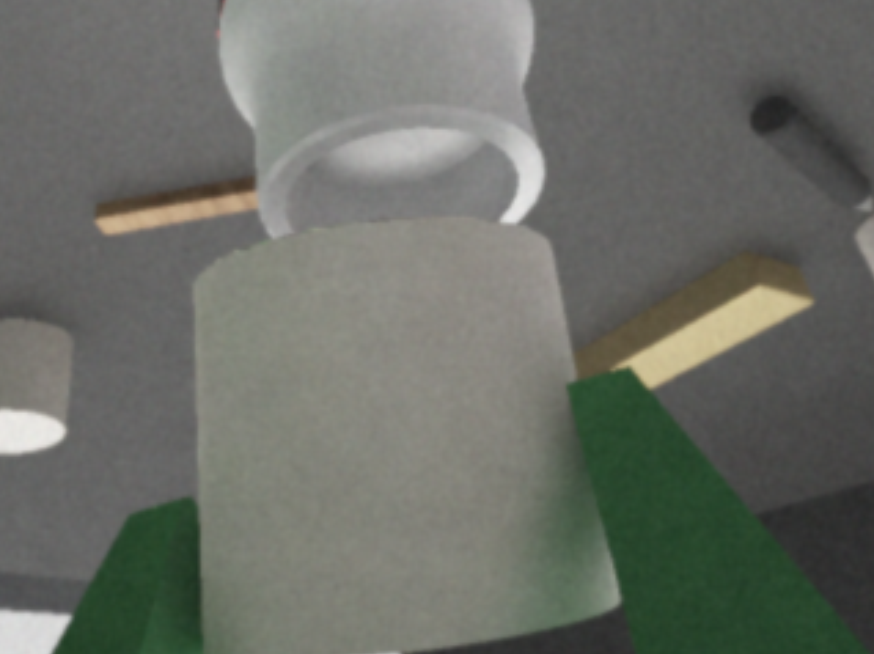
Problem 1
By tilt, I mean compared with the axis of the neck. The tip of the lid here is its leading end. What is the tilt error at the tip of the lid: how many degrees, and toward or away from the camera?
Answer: 14° toward the camera

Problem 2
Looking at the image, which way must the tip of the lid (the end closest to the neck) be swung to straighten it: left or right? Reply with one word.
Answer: left

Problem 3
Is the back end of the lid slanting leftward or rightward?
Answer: It slants leftward.

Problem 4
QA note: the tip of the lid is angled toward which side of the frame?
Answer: Right

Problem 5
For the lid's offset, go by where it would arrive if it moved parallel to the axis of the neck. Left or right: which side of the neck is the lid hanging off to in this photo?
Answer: left

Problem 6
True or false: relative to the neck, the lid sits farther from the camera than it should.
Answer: False

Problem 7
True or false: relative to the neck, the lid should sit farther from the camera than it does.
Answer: True
